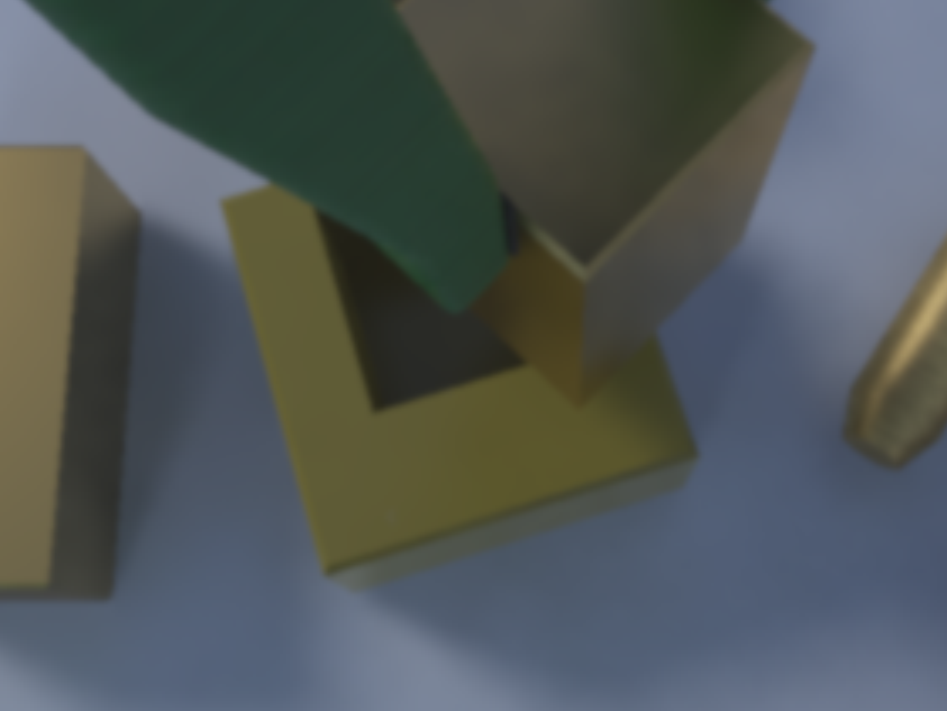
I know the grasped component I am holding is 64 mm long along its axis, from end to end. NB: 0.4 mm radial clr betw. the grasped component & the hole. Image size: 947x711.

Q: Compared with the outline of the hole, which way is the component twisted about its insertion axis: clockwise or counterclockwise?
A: It's twisted counterclockwise.

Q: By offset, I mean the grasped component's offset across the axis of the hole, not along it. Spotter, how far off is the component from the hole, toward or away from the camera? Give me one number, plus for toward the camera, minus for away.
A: +3 mm

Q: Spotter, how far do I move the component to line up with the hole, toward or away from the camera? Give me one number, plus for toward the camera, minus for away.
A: -3 mm

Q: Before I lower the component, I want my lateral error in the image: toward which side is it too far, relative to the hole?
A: The right.

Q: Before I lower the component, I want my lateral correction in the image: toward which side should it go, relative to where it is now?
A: The left.

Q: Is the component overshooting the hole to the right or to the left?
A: right
